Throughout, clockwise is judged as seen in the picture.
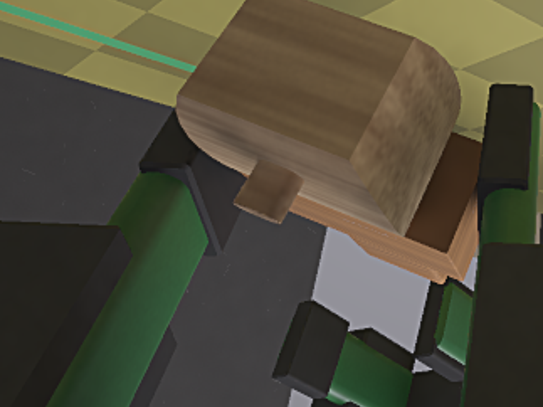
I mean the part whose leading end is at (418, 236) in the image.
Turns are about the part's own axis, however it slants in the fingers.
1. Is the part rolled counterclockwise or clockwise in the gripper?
Clockwise
